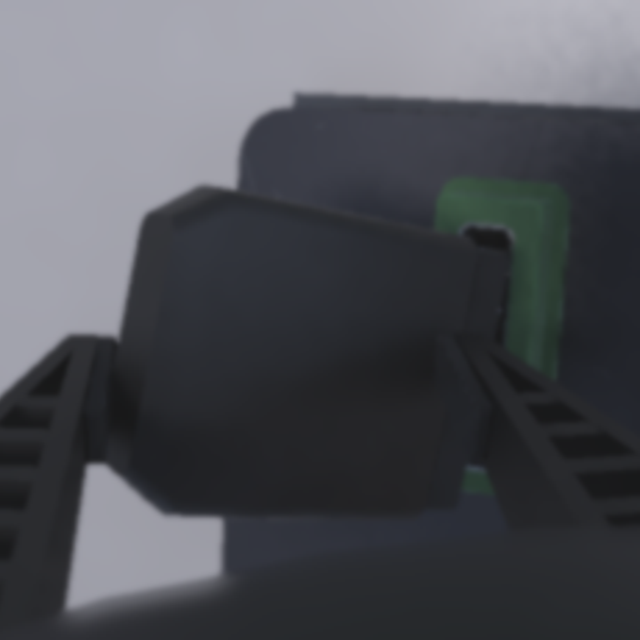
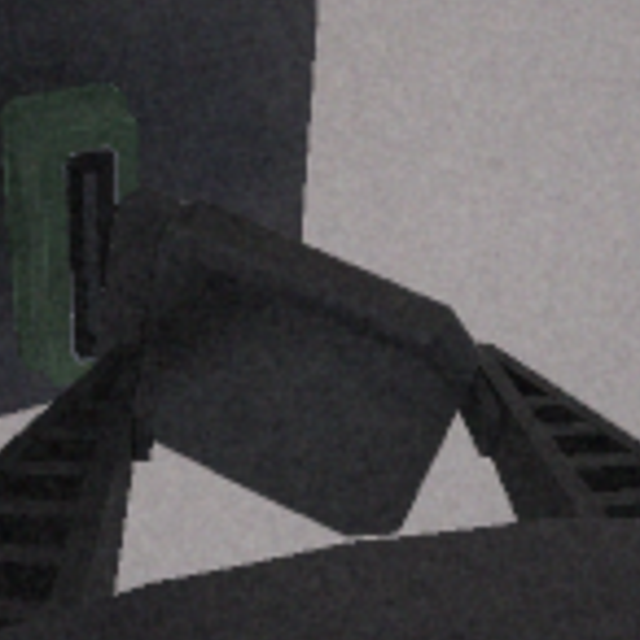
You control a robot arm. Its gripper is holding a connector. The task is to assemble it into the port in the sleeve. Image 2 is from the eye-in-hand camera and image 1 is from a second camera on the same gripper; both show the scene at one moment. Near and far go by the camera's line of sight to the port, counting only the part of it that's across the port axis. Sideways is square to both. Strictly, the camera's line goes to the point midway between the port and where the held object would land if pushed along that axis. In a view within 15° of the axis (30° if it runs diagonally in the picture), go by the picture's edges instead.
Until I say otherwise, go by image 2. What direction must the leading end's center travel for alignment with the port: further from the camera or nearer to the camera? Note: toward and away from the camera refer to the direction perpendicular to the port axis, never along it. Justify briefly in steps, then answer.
Image 2: leading end at (113, 295), port at (94, 260)
Image 1: leading end at (468, 380), port at (477, 349)
Let g be the gap along the axis, d the offset away from image 2's camera, and s the offset to the right in image 2
s ≈ -1.4 mm
In image 2 it looks 5.5 mm out along the axis: 0.6 g + 0.8 d + 0.01 s = 5.5
In image 1 it looks 2.6 mm across the axis (down is positive): -0.99 d - 0.13 s = 2.6
Solving: g = 12.4 mm, d = -2.4 mm
So: further
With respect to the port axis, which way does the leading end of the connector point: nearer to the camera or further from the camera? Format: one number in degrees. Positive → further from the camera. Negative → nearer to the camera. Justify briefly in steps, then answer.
If it were straight, the connector would be seen about 39° from end-on
It's seen about 69° from end-on
Its rear end leans 69 - 39 = 30° further from the camera, so its leading end points nearer to the camera
So: -30
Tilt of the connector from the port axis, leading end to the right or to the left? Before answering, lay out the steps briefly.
Leading end at (113, 295)
30 mm back along its center line: (308, 389)
If it were straight, that would be at (224, 414)
The difference has a component of 81.1 px to the right
At about 8.08 px/mm, that's 81.1 / 8.08 = 10.0 mm
Its rear end leans asin(10.0 / 30) = 19° that way, so its leading end points to the left
So: left
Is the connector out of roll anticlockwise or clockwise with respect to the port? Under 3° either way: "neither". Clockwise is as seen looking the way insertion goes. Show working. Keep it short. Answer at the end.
Across its leading end, its midline runs from (100, 384) to (130, 191)
Matched to the port, that would run from (101, 383) to (128, 192)
So it's rolled about 1° clockwise
So: neither
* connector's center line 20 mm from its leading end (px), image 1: (348, 368)
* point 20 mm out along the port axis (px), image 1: (433, 381)
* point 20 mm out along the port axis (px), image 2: (154, 324)
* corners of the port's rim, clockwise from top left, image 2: (66, 156), (114, 146), (119, 350), (76, 362)
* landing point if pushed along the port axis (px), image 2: (78, 256)
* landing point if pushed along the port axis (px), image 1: (493, 360)
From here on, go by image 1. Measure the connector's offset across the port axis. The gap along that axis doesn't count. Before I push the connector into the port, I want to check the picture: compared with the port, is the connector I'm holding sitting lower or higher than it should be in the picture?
lower
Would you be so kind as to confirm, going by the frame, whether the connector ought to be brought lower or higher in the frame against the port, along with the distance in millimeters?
Higher, 1.3 mm
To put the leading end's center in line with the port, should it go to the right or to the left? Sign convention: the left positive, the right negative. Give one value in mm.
+2.5
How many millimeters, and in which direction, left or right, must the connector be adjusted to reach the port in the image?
2.5 mm, left
